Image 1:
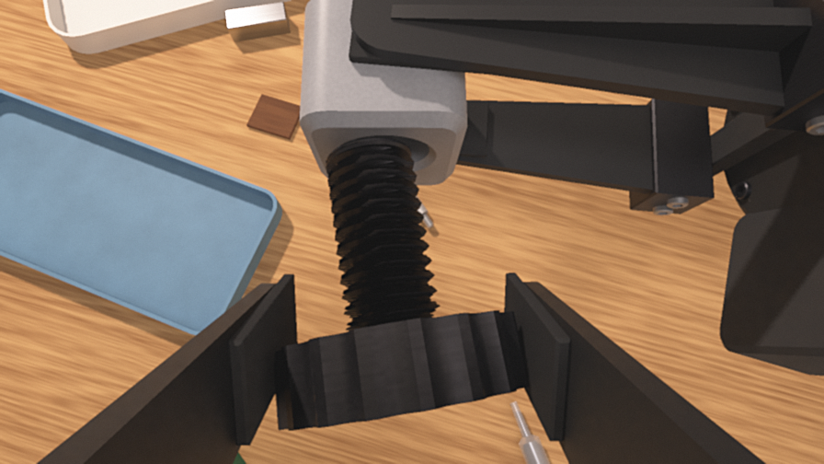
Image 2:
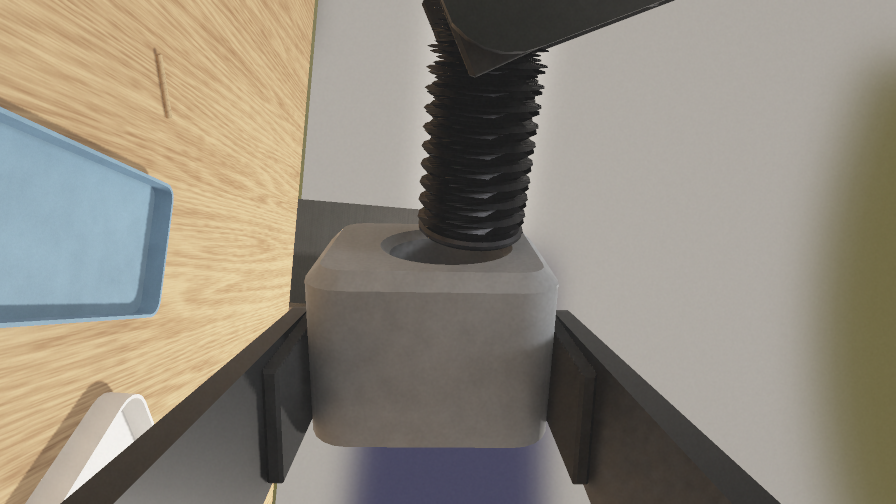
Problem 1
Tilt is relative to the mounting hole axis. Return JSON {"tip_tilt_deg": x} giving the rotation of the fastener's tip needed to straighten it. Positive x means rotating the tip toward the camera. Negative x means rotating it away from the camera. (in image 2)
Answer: {"tip_tilt_deg": 9}

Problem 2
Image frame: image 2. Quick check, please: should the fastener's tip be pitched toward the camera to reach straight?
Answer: Yes

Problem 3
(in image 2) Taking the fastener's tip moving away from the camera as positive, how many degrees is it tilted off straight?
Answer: 9°

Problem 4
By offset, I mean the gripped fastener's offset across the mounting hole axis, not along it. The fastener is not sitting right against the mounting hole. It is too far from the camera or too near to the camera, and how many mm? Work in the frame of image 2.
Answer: Too far from the camera, by 4 mm.

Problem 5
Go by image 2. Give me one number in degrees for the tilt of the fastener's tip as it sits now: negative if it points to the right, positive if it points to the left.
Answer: +3°

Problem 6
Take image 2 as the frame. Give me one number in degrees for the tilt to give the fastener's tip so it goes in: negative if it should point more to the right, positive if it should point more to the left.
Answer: -3°

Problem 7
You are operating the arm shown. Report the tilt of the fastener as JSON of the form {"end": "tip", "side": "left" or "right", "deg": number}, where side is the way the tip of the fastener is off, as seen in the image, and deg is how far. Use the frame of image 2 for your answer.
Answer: {"end": "tip", "side": "left", "deg": 3}

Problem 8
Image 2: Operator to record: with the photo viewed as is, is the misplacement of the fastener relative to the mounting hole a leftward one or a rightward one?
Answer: Rightward

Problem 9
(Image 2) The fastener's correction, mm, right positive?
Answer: -4 mm
